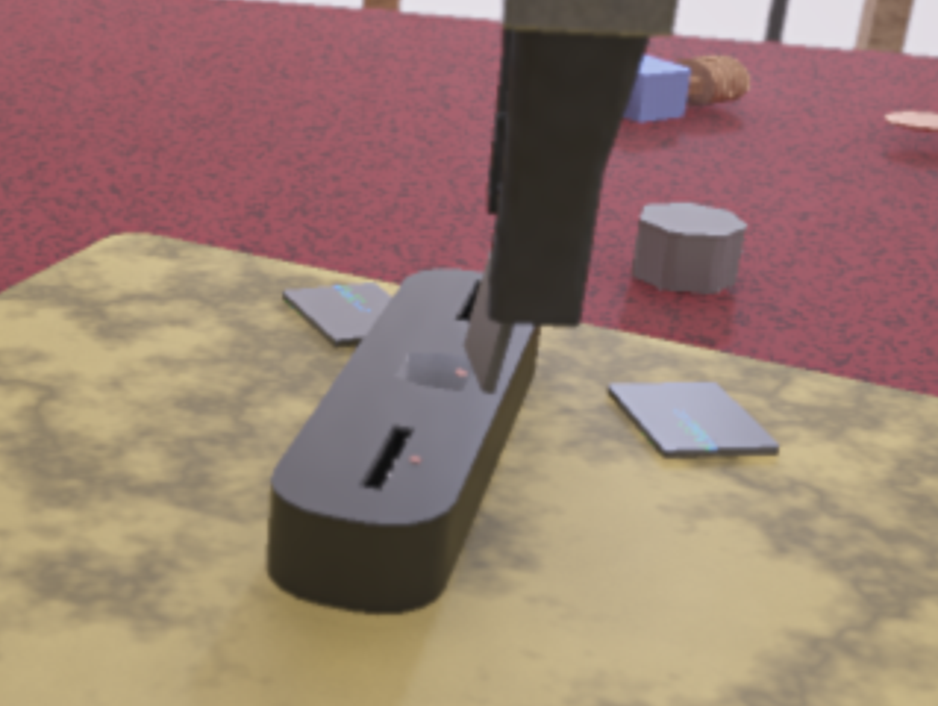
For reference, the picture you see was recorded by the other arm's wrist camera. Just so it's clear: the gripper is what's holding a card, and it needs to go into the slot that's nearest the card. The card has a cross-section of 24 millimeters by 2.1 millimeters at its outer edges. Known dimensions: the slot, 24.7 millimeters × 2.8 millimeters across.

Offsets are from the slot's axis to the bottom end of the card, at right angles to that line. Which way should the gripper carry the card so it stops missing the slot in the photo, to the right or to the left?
It should carry it to the left.
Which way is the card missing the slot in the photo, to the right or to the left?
It's missing it to the right.
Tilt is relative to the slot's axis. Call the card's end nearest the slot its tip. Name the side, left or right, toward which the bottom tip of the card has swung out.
left
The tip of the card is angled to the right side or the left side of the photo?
It is angled to the left side.
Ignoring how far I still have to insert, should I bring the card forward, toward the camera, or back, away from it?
I should bring it back.
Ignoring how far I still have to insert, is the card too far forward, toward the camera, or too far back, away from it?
It's too far forward.
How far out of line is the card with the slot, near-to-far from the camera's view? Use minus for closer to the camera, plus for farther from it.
-3.1 mm
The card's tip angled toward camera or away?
toward
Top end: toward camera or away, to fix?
toward
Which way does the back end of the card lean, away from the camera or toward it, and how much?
Away from the camera, 6.3 degrees.
